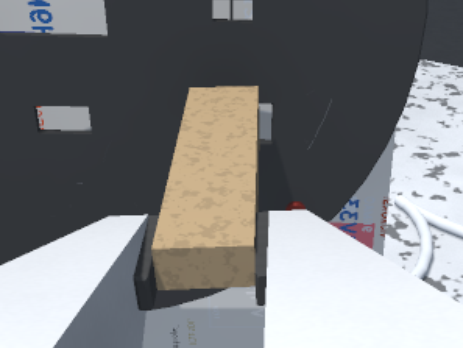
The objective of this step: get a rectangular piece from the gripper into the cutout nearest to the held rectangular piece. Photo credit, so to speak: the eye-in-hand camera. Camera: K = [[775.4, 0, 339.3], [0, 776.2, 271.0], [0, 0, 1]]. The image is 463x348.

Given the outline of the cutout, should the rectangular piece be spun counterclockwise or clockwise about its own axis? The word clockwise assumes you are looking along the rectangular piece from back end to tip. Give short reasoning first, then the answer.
Across its tip, its midline runs from (191, 103) to (258, 101)
Matched to the cutout, that would run from (191, 101) to (258, 103)
So it's rolled about 3° counterclockwise
So: clockwise
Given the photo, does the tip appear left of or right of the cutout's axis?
left
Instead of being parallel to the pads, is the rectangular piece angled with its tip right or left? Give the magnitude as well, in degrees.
0°
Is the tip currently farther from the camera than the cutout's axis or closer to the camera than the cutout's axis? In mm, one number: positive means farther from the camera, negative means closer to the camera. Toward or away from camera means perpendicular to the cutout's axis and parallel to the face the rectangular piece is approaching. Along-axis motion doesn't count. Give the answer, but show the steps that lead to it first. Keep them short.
Tip at (225, 102), cutout at (234, 123)
Gap along the axis ≈ 3.0 mm
Pushed straight in, it lands at (225, 97)
Its miss has a component of 25.1 px closer to the camera
Scale that way ≈ 4.77 px/mm
Offset = 25.1 / 4.77 = 5.3 mm
So: -5.3
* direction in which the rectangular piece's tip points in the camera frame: [-0.08, -0.54, 0.84]
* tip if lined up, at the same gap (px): (234, 129)
